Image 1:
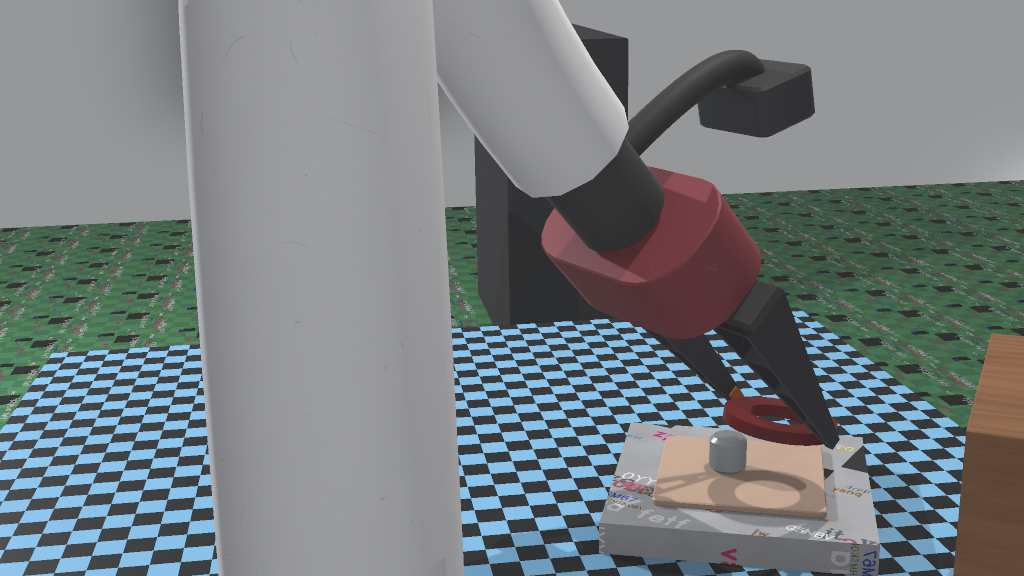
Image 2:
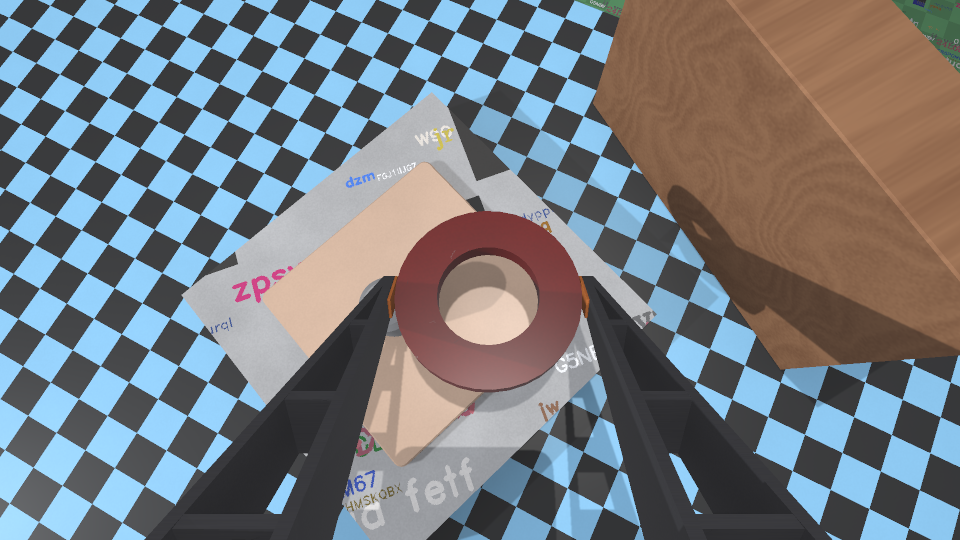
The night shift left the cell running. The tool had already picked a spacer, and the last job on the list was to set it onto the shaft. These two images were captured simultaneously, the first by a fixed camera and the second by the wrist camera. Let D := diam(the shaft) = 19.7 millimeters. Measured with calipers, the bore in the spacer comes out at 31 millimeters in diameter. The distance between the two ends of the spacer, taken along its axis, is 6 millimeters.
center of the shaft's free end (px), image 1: (728, 435)
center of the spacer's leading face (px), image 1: (778, 426)
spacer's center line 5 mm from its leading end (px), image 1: (780, 416)
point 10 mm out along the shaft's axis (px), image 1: (729, 418)
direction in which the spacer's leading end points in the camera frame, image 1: [-0.11, 0.97, 0.21]
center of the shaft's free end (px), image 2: (384, 303)
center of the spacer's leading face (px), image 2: (488, 300)
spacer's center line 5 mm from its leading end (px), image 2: (488, 295)
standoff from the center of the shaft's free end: 18 mm
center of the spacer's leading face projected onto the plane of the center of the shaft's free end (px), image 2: (489, 309)
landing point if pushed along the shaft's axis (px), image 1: (777, 458)

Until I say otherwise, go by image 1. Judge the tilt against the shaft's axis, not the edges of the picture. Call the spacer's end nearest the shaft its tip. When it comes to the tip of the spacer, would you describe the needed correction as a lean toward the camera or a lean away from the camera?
Away

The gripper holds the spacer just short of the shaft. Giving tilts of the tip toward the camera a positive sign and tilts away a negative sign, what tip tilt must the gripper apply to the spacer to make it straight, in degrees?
-5°

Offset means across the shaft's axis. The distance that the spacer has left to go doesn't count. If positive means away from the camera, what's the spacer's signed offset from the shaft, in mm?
-27 mm

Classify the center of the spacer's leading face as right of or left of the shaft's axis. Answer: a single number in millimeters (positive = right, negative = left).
25

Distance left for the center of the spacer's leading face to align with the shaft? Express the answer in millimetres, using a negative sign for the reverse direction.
25

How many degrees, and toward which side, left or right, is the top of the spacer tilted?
6 degrees, right

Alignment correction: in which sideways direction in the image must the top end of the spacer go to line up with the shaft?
Left

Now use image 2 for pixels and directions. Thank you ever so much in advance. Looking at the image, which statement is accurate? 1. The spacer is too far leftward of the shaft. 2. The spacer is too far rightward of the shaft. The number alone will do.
2

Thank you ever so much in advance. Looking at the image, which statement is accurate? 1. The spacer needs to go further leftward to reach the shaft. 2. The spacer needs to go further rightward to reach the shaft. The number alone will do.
1
